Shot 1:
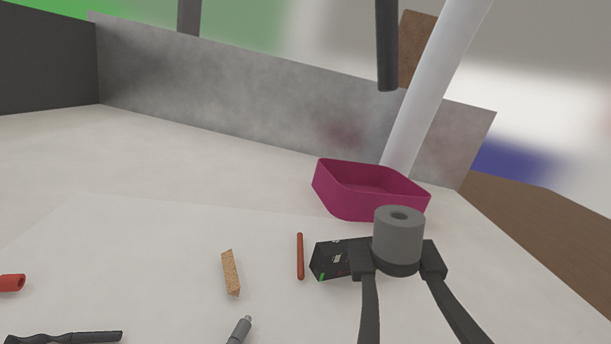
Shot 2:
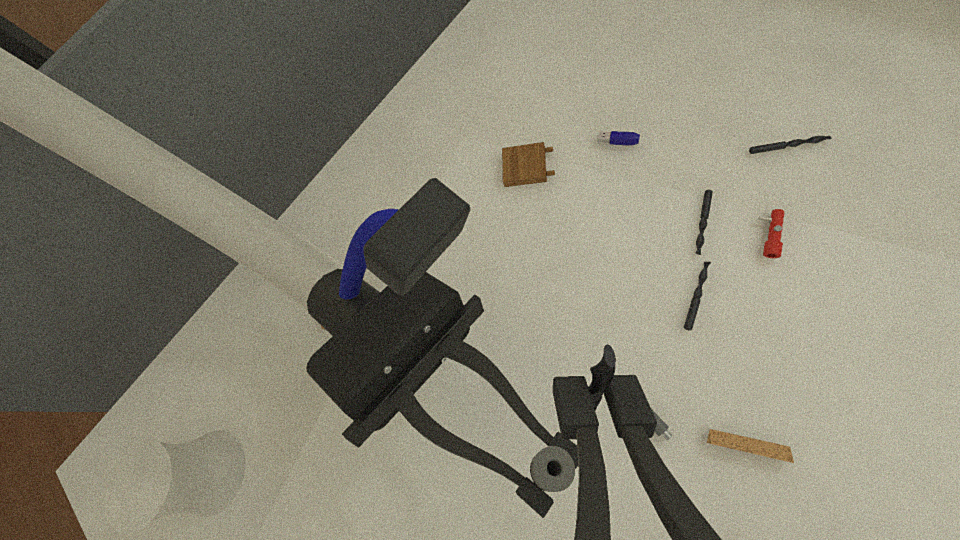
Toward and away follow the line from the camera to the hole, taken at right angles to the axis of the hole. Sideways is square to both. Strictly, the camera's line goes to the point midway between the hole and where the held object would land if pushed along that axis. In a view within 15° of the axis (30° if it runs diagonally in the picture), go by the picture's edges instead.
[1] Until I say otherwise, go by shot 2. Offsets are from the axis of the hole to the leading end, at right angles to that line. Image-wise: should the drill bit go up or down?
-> Down
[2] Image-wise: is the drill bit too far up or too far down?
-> Too far up
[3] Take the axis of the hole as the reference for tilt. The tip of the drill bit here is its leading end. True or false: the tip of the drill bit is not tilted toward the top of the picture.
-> True
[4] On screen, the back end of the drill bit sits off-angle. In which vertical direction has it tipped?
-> Up
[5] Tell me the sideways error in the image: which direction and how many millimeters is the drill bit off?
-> Right, 2.5 mm
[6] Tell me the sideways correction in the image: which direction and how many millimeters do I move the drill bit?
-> Left, 2.5 mm
